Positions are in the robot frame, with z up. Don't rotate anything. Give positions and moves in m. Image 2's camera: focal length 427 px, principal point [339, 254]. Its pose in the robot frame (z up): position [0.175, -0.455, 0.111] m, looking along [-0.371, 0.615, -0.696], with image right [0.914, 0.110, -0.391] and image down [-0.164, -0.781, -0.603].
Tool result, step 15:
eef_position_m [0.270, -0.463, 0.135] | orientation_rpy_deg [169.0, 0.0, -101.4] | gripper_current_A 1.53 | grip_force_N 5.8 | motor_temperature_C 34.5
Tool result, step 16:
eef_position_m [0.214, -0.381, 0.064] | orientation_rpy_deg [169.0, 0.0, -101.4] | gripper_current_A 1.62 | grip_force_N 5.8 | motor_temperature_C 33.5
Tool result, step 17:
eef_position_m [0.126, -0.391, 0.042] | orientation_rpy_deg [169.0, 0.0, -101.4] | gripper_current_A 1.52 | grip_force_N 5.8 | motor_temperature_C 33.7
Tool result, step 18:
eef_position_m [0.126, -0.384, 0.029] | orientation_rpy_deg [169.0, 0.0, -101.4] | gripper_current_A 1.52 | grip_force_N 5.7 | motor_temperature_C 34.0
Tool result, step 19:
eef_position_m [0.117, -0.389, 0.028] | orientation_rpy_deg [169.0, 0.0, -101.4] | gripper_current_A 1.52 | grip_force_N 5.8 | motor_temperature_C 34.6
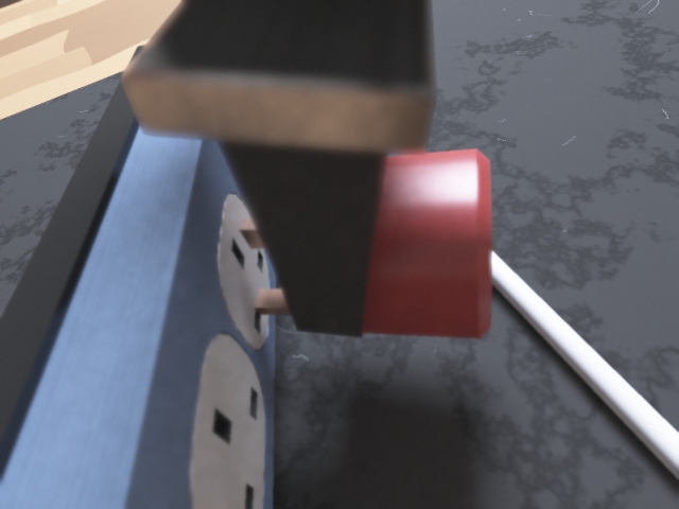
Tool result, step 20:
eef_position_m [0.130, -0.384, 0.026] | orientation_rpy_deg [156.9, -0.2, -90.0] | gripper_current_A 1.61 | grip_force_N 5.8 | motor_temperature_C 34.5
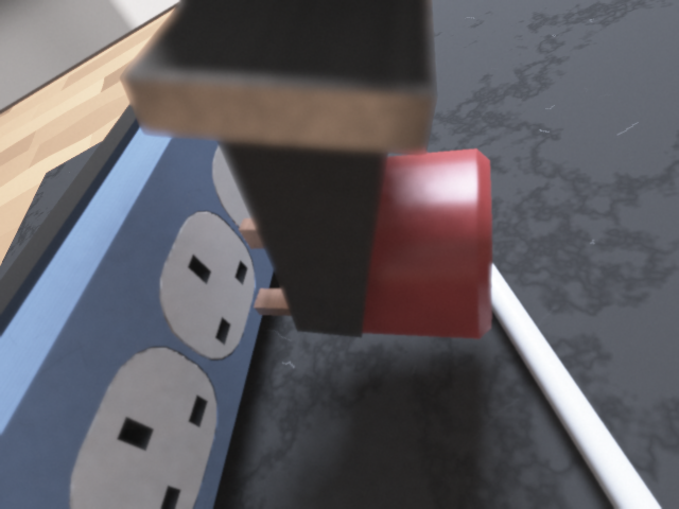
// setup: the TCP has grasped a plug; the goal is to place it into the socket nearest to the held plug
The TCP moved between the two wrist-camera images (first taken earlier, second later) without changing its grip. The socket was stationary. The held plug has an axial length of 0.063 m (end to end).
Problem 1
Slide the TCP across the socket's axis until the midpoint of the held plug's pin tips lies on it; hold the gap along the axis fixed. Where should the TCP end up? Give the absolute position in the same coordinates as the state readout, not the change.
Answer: [0.130, -0.389, 0.020]
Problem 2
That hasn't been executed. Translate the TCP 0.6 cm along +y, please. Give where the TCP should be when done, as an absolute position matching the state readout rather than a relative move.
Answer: [0.130, -0.378, 0.026]
